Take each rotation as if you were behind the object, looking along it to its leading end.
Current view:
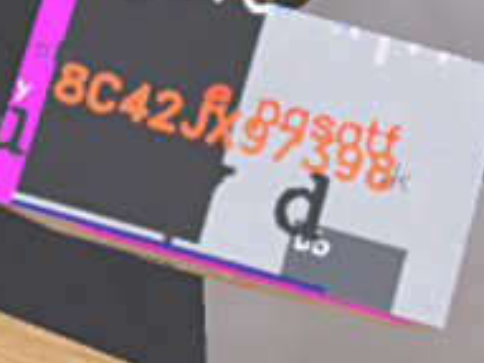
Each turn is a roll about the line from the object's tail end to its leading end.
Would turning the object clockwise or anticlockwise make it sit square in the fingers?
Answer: Anticlockwise

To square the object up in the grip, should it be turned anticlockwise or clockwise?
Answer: Anticlockwise
